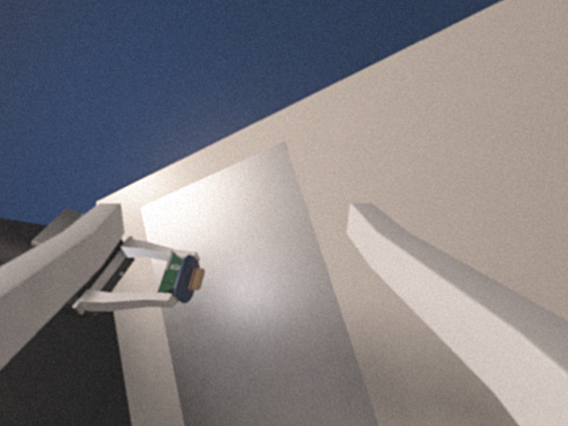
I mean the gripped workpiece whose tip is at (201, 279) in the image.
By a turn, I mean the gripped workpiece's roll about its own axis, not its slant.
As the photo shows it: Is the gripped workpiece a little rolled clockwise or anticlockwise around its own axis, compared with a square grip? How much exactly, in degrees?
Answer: Anticlockwise, 17.7 deg
